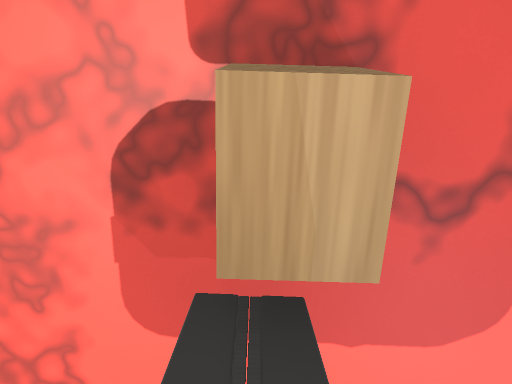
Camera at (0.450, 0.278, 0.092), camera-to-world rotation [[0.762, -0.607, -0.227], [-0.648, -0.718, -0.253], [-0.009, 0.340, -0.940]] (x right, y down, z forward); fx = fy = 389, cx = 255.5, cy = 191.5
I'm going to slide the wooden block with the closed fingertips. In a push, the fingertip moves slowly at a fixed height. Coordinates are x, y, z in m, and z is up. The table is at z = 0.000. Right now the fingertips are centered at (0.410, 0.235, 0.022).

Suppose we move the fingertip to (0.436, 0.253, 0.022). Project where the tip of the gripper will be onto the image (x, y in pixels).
(287, 209)

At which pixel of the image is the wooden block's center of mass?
(295, 158)

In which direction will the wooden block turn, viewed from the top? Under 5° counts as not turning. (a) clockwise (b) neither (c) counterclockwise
b

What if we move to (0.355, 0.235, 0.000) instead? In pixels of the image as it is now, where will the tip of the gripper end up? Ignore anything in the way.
(111, 380)
